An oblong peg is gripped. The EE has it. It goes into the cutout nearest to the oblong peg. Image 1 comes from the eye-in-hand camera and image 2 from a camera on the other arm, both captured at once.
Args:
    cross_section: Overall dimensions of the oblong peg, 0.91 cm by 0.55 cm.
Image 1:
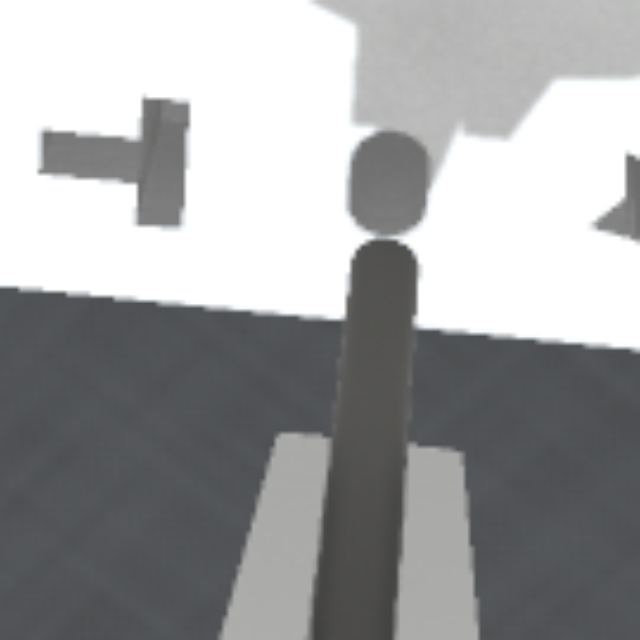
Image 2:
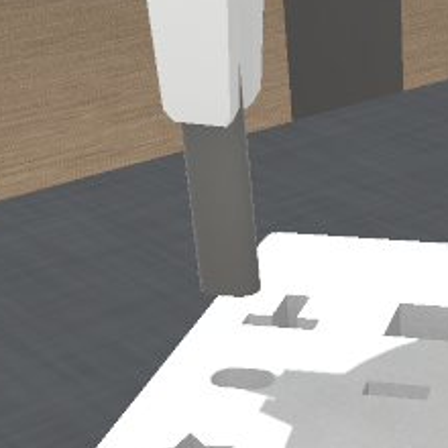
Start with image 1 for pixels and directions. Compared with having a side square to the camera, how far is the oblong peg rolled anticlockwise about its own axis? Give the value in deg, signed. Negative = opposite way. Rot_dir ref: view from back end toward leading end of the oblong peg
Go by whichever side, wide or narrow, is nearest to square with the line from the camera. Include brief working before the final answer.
Across its leading end, its midline runs from (348, 282) to (417, 289)
Square to the camera, that would run from (348, 283) to (417, 289)
So it's rolled about 0°
Answer: 0

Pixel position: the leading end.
(382, 286)

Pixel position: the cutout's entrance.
(388, 185)

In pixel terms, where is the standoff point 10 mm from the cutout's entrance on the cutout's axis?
(382, 248)

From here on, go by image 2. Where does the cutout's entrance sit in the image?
(243, 376)

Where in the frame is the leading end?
(230, 288)

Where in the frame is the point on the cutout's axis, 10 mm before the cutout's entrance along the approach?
(237, 318)

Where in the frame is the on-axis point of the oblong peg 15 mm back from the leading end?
(220, 192)

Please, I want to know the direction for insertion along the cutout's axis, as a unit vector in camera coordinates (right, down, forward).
[0.02, 0.85, 0.53]

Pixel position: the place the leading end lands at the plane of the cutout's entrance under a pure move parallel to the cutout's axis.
(240, 377)

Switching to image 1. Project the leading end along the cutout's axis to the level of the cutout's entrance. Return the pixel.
(391, 189)
